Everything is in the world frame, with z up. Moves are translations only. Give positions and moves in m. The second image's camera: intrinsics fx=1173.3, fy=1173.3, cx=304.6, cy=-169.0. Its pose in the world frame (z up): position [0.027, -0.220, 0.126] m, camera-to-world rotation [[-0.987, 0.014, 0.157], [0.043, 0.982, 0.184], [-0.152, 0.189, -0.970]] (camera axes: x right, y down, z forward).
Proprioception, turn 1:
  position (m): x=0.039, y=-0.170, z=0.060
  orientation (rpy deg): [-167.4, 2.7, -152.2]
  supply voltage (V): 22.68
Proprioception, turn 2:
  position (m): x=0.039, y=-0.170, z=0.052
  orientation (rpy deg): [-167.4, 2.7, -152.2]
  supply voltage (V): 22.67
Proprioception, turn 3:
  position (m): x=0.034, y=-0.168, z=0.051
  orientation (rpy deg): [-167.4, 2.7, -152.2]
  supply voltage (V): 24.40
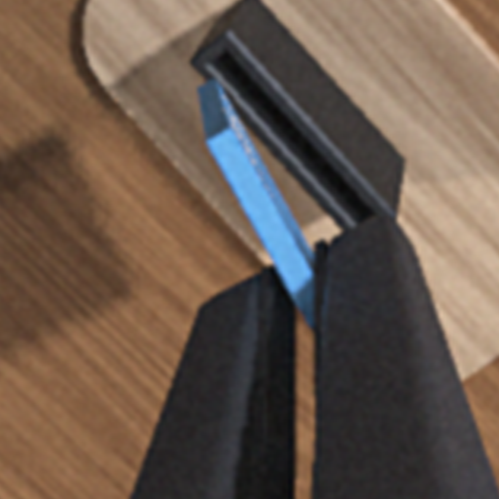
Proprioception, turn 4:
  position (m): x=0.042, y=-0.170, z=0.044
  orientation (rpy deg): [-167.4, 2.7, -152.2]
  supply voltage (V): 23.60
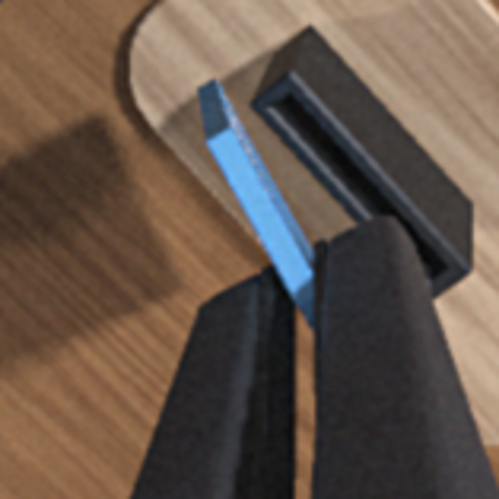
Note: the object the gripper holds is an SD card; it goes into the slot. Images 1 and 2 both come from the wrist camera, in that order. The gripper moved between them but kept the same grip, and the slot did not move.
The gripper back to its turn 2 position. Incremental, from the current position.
x=-0.003, y=0.000, z=0.008
